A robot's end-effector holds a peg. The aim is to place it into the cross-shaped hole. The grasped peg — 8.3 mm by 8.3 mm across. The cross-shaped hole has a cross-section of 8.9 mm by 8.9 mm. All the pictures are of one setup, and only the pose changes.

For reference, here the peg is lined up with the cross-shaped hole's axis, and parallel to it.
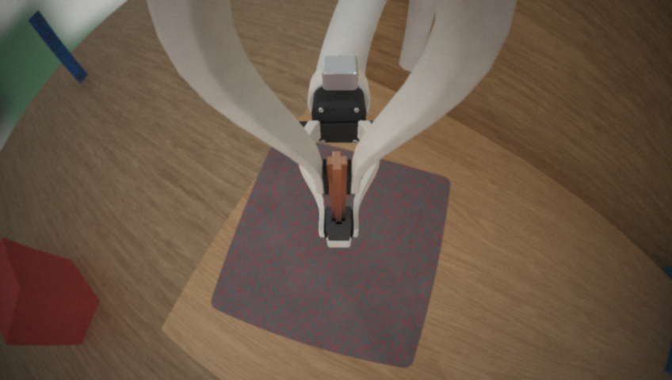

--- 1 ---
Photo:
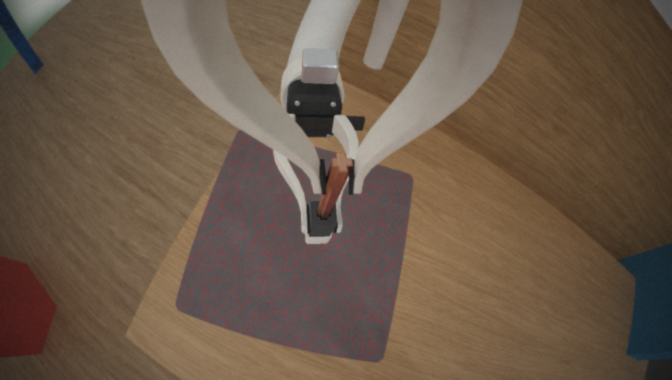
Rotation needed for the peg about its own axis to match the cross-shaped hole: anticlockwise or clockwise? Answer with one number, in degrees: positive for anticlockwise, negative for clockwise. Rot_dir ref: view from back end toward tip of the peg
-2
